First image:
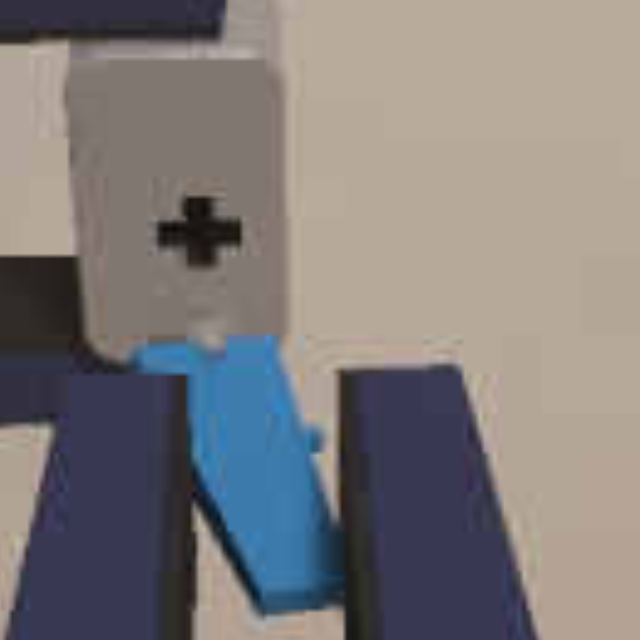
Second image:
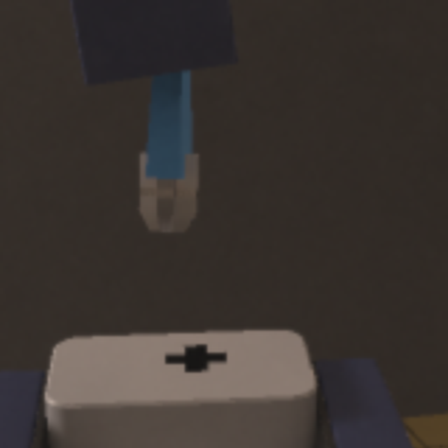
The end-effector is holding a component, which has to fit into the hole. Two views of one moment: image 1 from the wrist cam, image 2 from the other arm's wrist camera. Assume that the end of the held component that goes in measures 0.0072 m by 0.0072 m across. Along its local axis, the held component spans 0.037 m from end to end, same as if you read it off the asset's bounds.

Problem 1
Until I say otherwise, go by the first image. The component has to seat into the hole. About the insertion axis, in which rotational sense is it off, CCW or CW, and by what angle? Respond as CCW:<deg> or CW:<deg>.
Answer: CW:8
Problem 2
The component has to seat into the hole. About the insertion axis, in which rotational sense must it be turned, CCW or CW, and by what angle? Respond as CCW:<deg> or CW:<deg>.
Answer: CCW:8
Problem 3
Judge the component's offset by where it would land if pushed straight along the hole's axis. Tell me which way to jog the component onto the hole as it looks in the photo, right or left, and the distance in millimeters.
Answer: Right, 1.5 millimeters
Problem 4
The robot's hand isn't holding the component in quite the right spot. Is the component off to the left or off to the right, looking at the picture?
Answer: It's off to the left.
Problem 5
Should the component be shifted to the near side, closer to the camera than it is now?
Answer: No
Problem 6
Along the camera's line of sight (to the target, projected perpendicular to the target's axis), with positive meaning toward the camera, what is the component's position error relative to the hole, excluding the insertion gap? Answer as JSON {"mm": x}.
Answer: {"mm": 3.0}
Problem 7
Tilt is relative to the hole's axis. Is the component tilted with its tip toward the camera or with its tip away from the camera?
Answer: It's tilted 3° with its tip toward the camera.
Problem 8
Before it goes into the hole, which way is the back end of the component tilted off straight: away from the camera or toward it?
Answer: The back end is tilted 3° away from the camera.
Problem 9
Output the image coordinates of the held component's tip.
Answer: (182, 314)
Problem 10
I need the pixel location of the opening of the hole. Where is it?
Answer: (200, 233)
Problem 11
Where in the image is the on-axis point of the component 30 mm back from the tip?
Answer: (280, 539)
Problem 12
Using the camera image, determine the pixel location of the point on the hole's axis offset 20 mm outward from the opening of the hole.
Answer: (197, 351)
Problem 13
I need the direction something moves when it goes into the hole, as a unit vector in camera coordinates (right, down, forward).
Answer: [0.00, -0.55, 0.83]
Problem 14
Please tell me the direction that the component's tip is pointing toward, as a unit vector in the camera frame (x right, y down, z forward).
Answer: [-0.27, -0.58, 0.77]
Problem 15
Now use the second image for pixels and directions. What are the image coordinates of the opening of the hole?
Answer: (196, 358)
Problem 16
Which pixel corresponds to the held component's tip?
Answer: (168, 231)
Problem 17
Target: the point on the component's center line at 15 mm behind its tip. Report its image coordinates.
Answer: (171, 112)
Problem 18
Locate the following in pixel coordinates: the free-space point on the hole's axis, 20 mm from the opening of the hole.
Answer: (191, 216)
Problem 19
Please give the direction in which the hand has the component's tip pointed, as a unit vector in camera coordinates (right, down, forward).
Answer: [-0.03, 0.99, 0.14]
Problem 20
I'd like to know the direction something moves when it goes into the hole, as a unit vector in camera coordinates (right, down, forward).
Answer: [0.03, 0.92, 0.40]
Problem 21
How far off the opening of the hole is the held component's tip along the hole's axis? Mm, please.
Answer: 18.6 mm
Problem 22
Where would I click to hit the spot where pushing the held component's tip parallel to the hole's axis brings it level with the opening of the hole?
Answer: (173, 363)
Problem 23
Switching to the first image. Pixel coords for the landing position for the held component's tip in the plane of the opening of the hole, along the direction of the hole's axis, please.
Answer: (185, 207)
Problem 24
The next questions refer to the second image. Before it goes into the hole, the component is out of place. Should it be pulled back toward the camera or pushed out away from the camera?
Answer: Pushed out
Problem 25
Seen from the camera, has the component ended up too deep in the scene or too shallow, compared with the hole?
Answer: Too shallow
